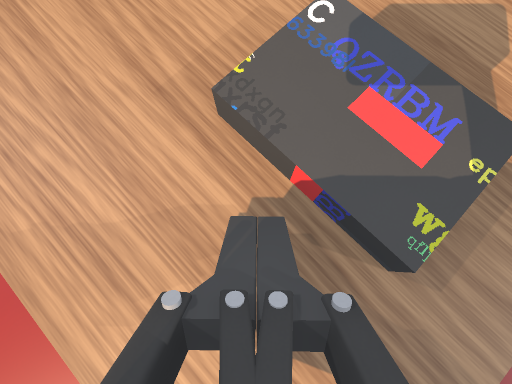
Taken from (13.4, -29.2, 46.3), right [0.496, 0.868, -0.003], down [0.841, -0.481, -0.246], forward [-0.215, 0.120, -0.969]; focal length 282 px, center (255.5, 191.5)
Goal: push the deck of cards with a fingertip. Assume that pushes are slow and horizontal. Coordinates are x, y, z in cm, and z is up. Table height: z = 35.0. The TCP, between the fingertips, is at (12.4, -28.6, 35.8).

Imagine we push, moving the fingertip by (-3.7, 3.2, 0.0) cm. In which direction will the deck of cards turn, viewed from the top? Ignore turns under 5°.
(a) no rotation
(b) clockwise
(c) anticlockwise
b

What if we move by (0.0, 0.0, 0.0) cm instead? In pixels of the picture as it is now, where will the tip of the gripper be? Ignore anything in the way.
(257, 230)

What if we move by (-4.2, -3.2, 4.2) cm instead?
(55, 125)

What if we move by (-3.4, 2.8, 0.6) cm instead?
(276, 116)
